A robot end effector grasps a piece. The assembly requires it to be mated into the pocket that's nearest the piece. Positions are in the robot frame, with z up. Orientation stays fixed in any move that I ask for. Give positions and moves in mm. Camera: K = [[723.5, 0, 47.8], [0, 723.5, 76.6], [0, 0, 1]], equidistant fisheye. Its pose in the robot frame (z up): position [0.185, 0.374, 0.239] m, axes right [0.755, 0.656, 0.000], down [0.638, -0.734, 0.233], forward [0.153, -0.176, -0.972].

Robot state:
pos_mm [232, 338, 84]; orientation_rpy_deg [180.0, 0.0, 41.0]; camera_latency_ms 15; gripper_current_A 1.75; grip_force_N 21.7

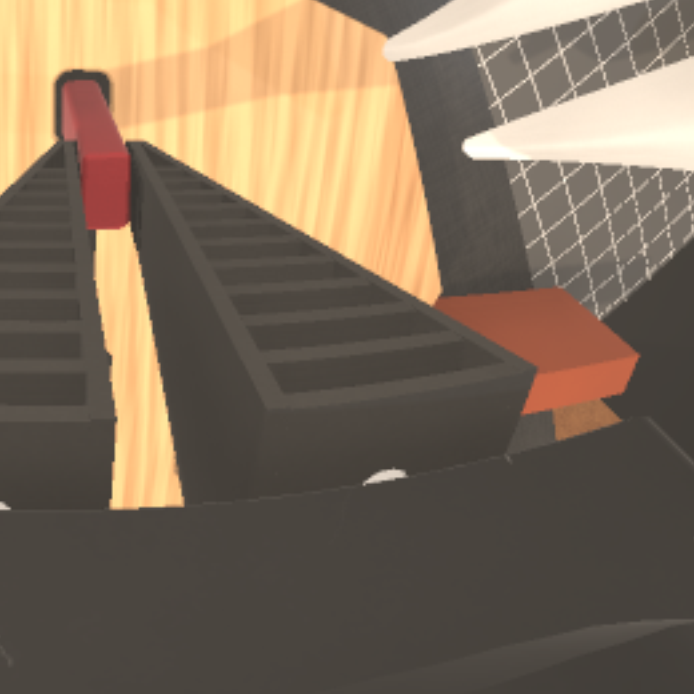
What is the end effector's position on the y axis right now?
338
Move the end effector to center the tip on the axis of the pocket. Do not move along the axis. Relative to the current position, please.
[1, 0, 0]
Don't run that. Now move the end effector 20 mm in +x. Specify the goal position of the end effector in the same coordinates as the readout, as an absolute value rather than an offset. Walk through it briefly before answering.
Now at [232, 338, 84]
Move by [20, 0, 0]
x: 232 + 20 = 252
y: 338 + 0 = 338
z: 84 + 0 = 84
=> [252, 338, 84]
